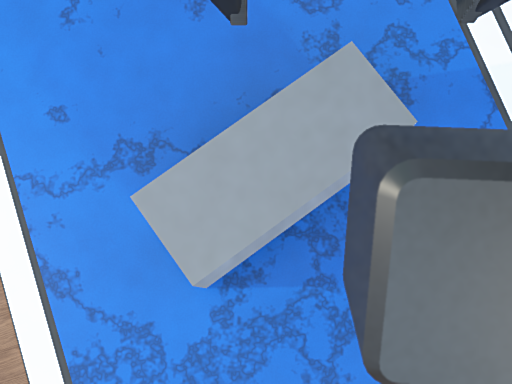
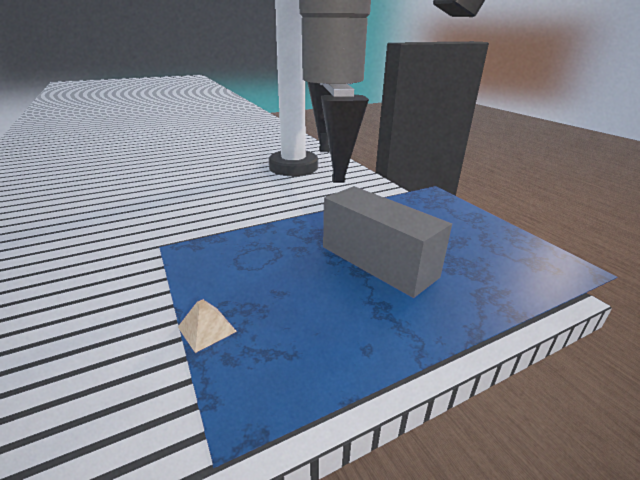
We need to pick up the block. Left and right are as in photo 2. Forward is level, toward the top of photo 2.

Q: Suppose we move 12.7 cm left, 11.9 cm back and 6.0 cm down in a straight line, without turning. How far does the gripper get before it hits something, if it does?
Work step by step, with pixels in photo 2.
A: Path of the gripper's tip: (330, 165) to (178, 282)
Height above the table: 10.2 cm to 4.2 cm
Nothing is in the way.
Answer: All the way
